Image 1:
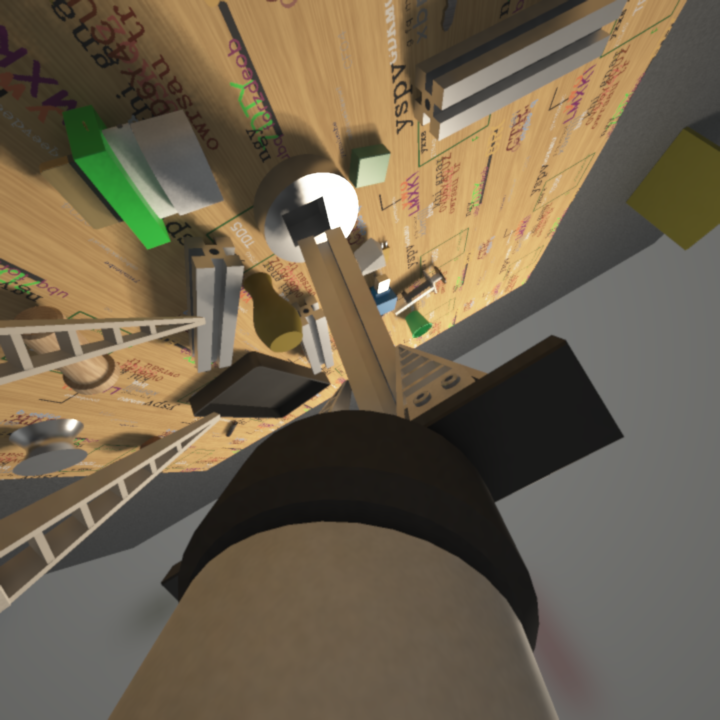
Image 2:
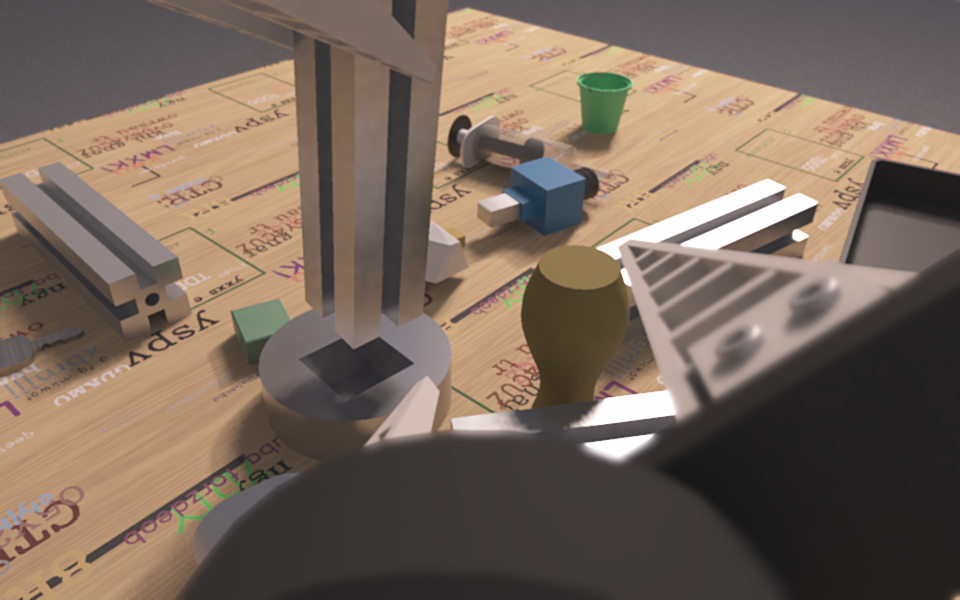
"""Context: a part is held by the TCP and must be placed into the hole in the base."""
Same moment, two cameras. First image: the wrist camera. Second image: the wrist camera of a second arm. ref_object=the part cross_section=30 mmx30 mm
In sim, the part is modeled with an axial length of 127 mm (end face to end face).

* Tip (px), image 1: [323, 249]
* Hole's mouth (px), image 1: [308, 222]
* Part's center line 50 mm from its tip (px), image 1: [346, 306]
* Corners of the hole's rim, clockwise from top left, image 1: [281, 215], [323, 195], [331, 229], [295, 247]
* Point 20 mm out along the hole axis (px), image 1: [320, 241]
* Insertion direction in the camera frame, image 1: [-0.47, -0.81, 0.37]
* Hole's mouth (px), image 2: [356, 361]
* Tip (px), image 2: [364, 307]
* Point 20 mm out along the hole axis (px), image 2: [352, 318]
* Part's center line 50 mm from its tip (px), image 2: [365, 192]
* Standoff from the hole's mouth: 22 mm
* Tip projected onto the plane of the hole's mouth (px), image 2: [368, 355]
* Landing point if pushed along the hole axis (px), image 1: [310, 228]

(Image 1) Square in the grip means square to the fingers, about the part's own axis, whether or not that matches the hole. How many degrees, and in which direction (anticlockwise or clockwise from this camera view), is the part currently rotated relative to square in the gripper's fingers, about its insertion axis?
19°, clockwise

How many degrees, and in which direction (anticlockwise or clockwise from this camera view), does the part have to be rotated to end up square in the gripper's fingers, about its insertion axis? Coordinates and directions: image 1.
19°, anticlockwise

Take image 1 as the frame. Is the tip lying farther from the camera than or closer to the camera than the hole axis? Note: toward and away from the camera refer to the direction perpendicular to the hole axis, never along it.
Farther

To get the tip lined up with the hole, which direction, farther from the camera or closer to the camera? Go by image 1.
Closer

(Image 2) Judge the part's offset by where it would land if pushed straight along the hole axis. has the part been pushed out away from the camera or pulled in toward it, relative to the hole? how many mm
pushed out away from the camera, 3 mm

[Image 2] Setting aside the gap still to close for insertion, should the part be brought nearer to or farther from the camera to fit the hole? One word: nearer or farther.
nearer
